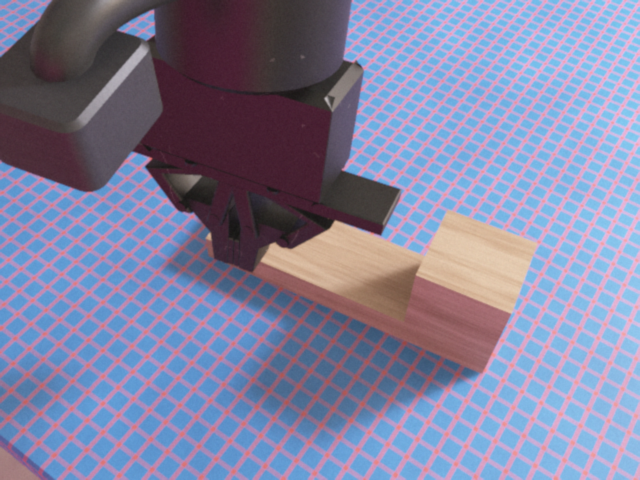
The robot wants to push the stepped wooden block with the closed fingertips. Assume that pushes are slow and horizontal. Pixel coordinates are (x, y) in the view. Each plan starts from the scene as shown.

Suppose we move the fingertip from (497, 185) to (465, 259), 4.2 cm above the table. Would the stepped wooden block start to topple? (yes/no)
no

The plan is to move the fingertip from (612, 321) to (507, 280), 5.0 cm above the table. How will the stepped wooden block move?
It slides along with almost no turn.

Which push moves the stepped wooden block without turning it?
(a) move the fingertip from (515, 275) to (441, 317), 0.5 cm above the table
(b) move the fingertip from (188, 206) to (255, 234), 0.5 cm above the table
(b)

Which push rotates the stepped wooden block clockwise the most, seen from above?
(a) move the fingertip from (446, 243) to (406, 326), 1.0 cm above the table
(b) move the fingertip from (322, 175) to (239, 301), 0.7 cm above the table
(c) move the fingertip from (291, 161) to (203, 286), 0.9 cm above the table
(a)
